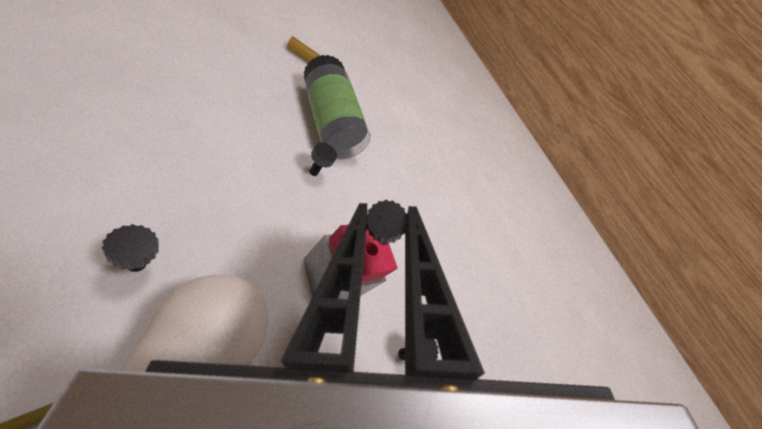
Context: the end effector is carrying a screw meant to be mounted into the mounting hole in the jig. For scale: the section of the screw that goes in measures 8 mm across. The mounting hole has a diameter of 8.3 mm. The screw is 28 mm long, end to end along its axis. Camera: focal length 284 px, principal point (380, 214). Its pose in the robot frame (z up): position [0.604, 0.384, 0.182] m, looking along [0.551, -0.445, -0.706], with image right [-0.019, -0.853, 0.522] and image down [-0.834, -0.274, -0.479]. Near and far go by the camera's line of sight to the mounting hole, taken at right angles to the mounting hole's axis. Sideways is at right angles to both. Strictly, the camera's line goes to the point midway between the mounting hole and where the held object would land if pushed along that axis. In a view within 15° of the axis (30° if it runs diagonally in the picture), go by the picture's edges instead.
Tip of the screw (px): (384, 238)
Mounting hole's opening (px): (372, 249)
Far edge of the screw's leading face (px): (389, 233)
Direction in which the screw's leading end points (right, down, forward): [-0.03, 0.40, 0.92]
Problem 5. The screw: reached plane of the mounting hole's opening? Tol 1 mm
No
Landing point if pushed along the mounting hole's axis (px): (372, 247)
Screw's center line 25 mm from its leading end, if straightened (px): (412, 216)
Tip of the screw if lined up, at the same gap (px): (383, 239)
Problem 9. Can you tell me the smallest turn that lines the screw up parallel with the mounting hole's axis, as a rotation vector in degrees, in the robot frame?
[29, 11, 0]
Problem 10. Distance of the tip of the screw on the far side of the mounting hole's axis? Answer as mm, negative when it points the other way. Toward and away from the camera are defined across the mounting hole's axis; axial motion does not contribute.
0.8
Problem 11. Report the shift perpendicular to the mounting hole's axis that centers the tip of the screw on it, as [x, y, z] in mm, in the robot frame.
[-0.8, 0.3, 0.0]
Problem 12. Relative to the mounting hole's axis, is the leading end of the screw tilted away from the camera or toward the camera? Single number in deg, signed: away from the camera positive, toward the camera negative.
29
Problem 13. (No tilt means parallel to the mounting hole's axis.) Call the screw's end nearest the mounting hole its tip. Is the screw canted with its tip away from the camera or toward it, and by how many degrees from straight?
Tip away from the camera, 29°
